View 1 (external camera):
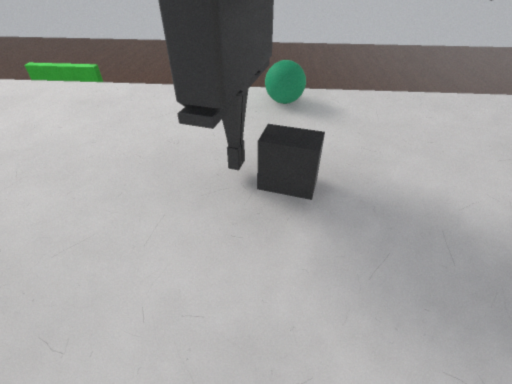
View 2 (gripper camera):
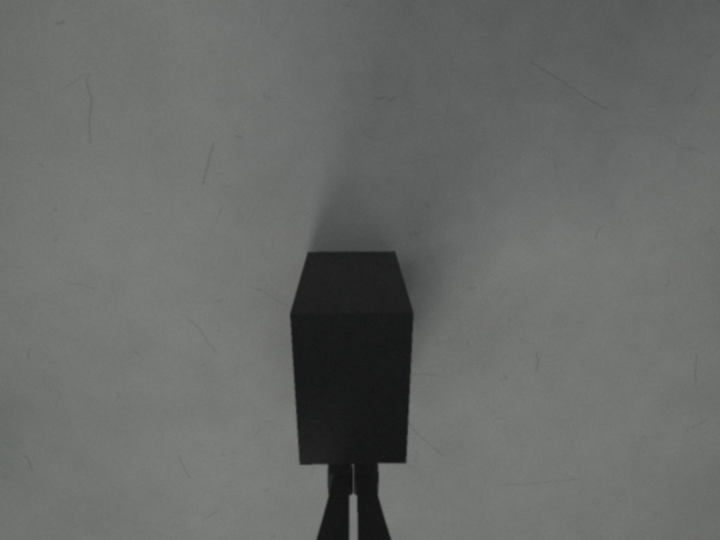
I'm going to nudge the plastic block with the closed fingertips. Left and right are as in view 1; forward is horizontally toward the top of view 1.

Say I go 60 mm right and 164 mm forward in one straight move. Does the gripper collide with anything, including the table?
Yes.
